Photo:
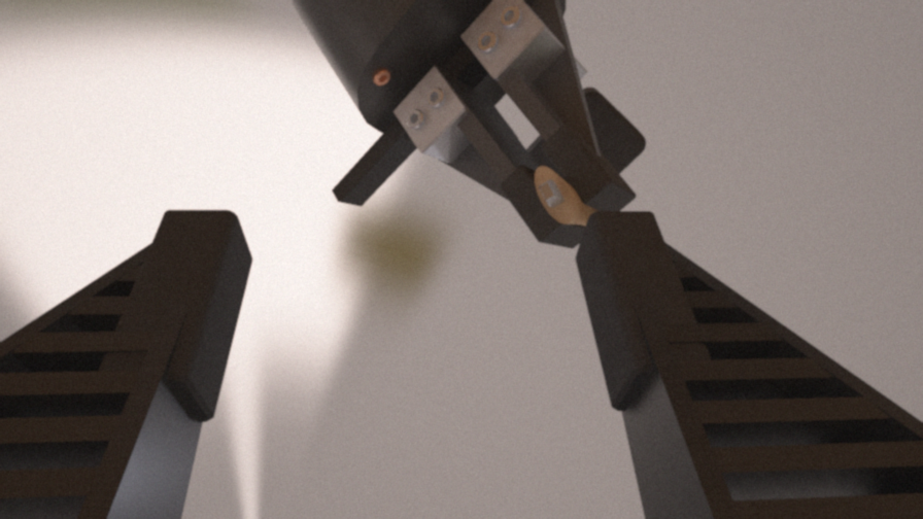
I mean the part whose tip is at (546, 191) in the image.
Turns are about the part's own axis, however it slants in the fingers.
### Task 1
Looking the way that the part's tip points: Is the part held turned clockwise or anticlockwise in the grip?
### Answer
anticlockwise
